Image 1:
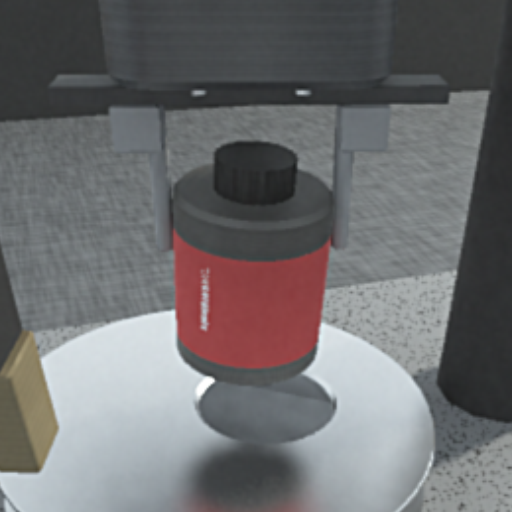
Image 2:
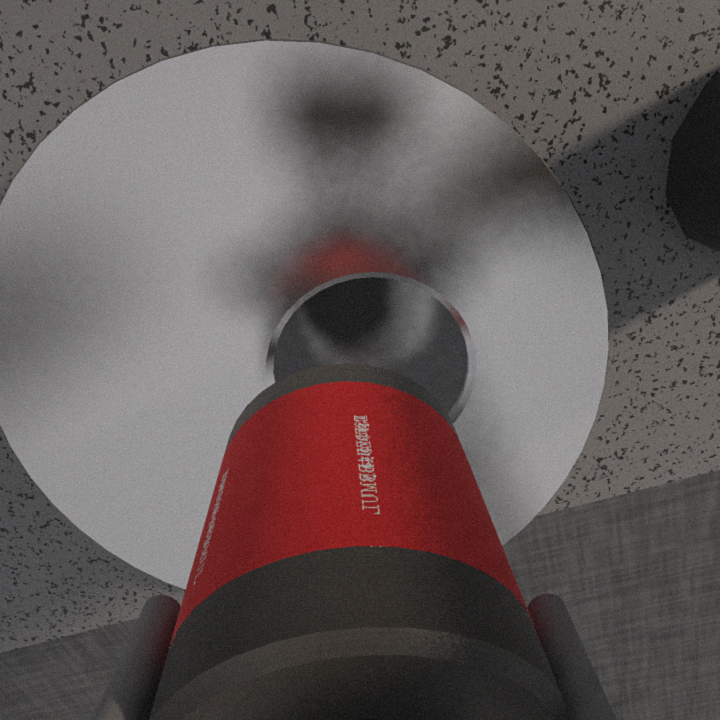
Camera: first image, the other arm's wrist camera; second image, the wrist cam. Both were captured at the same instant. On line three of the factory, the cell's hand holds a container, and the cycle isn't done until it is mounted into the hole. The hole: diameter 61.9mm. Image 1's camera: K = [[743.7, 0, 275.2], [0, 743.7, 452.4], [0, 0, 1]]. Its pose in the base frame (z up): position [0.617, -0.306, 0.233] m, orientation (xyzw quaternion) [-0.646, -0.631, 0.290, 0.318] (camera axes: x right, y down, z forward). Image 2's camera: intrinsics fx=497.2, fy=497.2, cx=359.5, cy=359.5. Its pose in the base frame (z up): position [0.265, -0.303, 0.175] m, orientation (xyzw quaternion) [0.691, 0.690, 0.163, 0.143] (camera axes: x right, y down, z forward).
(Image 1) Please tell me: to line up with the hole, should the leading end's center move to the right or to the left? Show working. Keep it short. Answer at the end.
Leading end at (247, 347), hole at (265, 399)
Gap along the axis ≈ 33.0 mm
Pushed straight in, it lands at (247, 410)
Its miss has a component of 18.6 px to the left
Scale that way ≈ 2.19 px/mm
Offset = 18.6 / 2.19 = 8.5 mm
Answer: right

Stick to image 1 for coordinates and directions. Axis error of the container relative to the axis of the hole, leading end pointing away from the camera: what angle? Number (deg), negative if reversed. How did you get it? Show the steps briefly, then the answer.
Leading end at (247, 347)
50 mm back along its center line: (252, 236)
If it were straight, that would be at (247, 234)
The difference has a component of 2.2 px nearer to the camera
At about 1.06 px/mm, that's 2.2 / 1.06 = 2.1 mm
Its rear end leans asin(2.1 / 50) = 2° that way, so its leading end points further from the camera
Answer: 2

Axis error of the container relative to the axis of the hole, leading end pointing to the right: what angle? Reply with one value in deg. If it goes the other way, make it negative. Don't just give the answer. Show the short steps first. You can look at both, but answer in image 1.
Leading end at (247, 347)
50 mm back along its center line: (252, 236)
If it were straight, that would be at (247, 234)
The difference has a component of 4.9 px to the right
At about 2.62 px/mm, that's 4.9 / 2.62 = 1.9 mm
Its rear end leans asin(1.9 / 50) = 2° that way, so its leading end points to the left
Answer: -2

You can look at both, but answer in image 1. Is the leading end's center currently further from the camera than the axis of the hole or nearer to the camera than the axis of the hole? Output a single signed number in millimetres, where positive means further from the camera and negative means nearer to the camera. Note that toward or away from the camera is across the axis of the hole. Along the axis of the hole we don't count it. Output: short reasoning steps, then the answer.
Image 1: leading end at (247, 347), hole at (265, 399)
Image 2: leading end at (343, 461), hole at (371, 374)
Let g be the gap along the axis, d the offset away from image 1's camera, and s the offset to the right in image 1
s ≈ -8.5 mm
In image 1 it looks 22.1 mm out along the axis: 0.82 g + 0.57 d + 0.01 s = 22.1
In image 2 it looks 21.5 mm out along the axis: 0.45 g - 0.88 d + 0.12 s = 21.5
Solving: g = 33.1 mm, d = -8.7 mm
Answer: -8.7
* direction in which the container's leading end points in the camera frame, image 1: [-0.06, 0.75, 0.66]
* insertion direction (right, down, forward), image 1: [-0.03, 0.78, 0.63]
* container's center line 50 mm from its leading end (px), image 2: (354, 648)
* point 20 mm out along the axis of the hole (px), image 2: (375, 407)
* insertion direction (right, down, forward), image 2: [-0.03, -0.42, 0.91]
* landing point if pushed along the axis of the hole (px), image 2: (344, 398)
